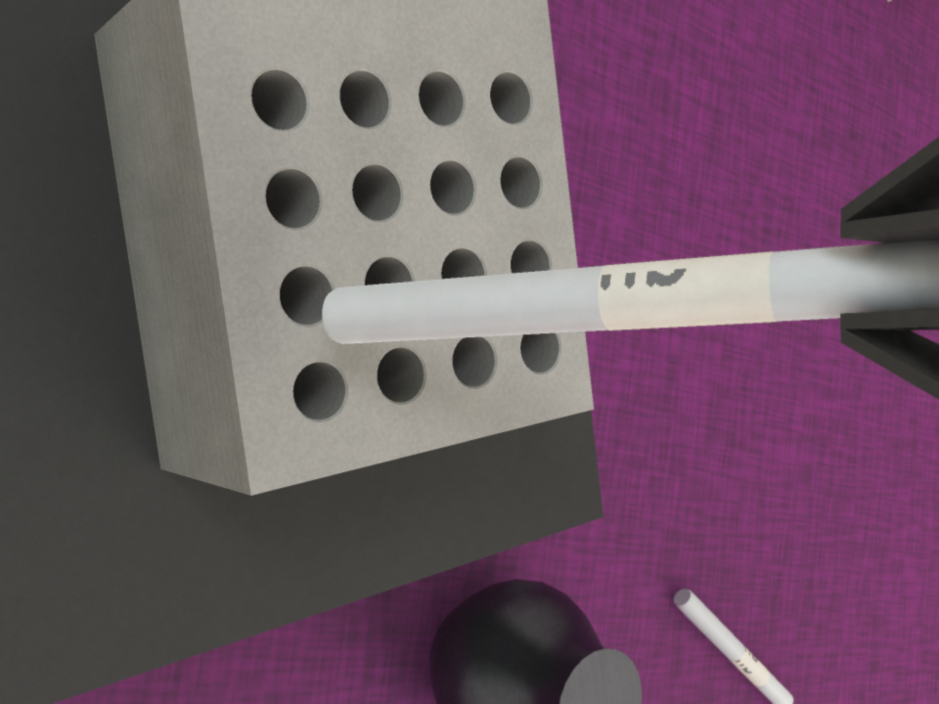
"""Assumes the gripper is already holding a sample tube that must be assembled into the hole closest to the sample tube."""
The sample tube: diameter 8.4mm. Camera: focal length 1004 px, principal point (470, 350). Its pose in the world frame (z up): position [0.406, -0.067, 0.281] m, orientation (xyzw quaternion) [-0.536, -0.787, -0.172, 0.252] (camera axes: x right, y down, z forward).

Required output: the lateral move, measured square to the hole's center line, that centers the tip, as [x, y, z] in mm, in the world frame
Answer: [-3.4, -1.0, 0.0]

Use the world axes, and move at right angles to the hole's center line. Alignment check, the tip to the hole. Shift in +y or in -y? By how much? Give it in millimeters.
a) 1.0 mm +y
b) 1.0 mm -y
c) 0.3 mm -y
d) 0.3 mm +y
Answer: b

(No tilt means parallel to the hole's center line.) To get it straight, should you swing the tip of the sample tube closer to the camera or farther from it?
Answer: farther

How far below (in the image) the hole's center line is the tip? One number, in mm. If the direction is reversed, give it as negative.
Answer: 3.5

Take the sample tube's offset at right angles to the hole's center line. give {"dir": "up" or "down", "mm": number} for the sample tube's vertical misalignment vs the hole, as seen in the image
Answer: {"dir": "down", "mm": 3.5}

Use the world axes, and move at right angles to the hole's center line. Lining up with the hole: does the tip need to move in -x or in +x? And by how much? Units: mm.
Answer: -x, 3.4 mm

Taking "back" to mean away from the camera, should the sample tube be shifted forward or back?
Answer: back

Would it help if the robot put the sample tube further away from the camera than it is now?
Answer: Yes
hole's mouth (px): (307, 295)
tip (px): (336, 316)
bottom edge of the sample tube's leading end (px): (338, 341)
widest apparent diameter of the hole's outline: 59 px
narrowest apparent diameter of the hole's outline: 53 px
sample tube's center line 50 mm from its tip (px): (667, 293)
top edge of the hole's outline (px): (304, 266)
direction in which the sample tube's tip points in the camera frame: [-0.90, 0.04, 0.43]
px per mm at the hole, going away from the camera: 5.8
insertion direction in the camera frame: [-0.58, 0.00, 0.81]
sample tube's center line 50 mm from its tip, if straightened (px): (554, 303)
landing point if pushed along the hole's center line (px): (305, 317)
